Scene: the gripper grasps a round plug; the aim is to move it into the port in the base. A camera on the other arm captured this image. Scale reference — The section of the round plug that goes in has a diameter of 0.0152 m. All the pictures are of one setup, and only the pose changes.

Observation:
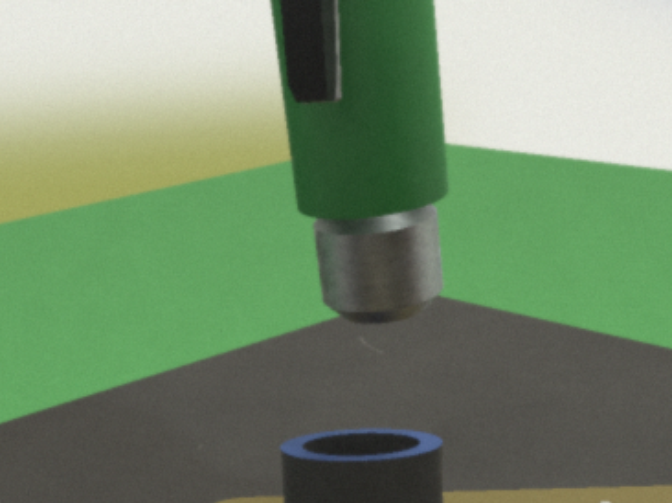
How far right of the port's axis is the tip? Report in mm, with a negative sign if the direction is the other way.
3.5
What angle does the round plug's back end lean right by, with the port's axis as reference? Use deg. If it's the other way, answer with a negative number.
-4
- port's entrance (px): (361, 444)
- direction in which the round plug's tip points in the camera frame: [0.13, 0.88, 0.46]

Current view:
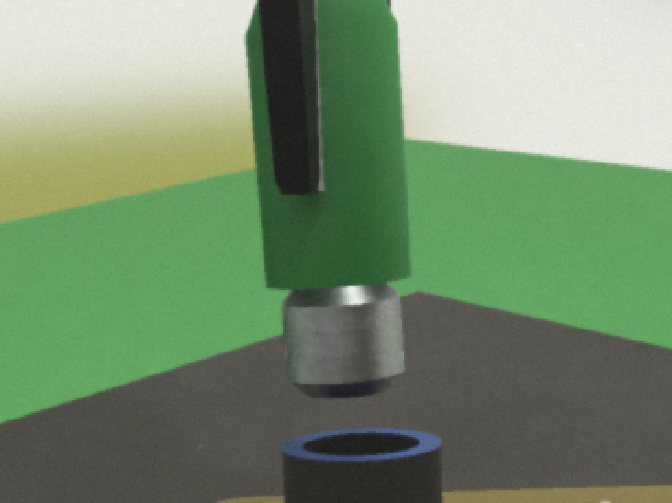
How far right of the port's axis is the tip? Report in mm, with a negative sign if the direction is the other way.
-1.6
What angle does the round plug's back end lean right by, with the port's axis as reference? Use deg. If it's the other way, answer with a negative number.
-2
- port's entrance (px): (361, 444)
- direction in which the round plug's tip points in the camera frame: [0.08, 0.96, 0.28]

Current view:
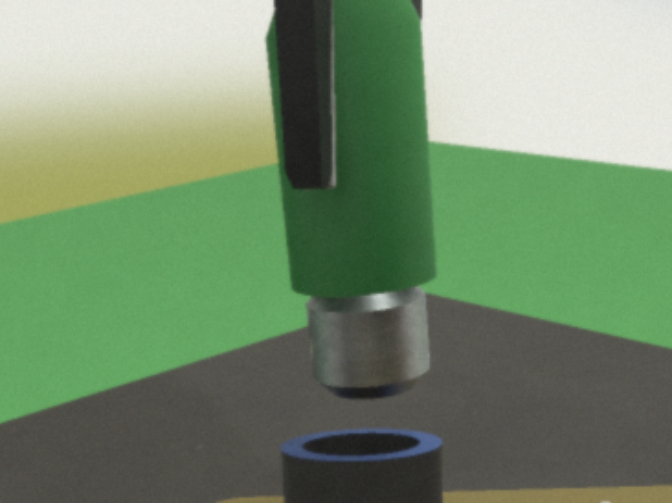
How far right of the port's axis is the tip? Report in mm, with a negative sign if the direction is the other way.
1.7
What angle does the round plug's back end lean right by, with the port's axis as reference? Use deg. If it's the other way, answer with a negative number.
-3
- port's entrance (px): (361, 444)
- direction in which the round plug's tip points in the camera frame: [0.10, 0.92, 0.38]

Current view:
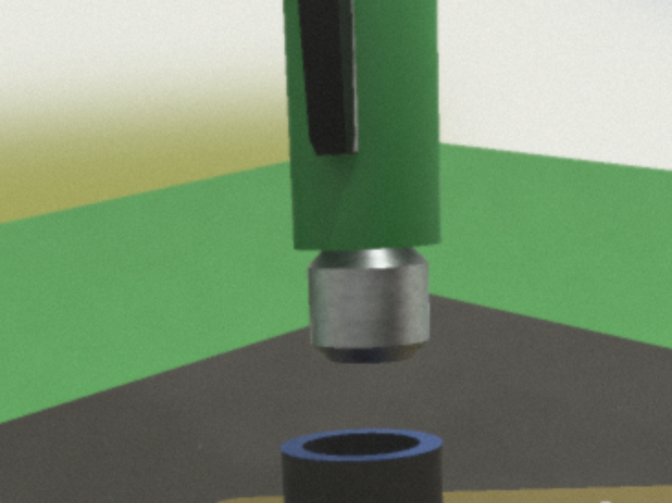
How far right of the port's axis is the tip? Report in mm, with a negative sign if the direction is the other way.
1.6
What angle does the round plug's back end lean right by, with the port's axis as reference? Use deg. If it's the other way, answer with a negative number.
0
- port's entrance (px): (361, 444)
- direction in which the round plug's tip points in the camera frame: [0.04, 0.96, 0.27]

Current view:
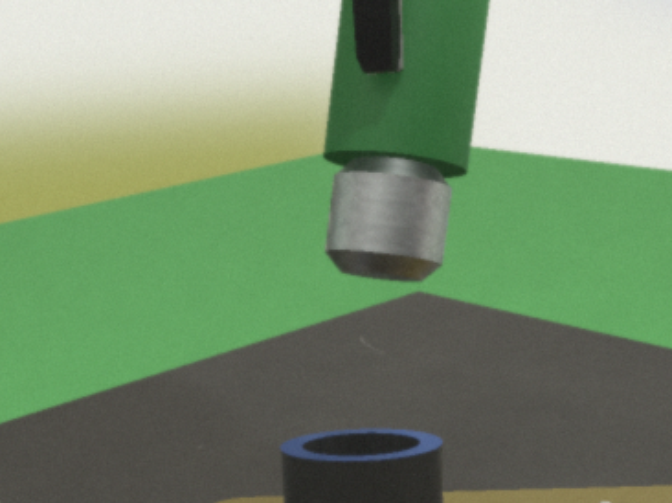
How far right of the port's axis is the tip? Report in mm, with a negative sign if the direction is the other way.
3.3
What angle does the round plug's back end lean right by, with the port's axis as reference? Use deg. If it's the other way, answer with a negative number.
9
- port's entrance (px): (361, 444)
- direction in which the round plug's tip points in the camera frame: [-0.12, 0.98, 0.13]

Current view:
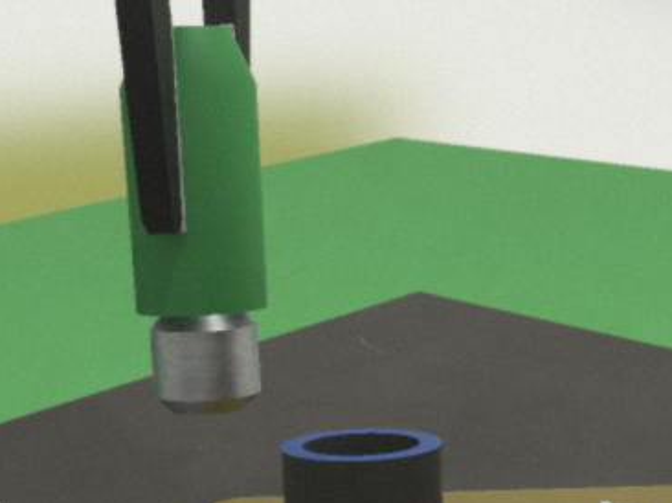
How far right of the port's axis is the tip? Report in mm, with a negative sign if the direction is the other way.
-20.5
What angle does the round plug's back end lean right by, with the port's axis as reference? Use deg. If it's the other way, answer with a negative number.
0
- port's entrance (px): (361, 444)
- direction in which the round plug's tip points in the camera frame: [0.04, 0.96, 0.27]
